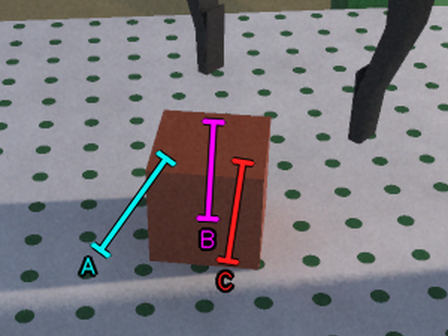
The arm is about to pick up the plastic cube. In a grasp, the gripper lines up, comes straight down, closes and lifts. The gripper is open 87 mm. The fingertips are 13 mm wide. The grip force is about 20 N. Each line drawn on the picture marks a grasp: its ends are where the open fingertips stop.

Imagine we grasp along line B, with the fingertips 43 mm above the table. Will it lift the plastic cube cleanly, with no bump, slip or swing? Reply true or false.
true
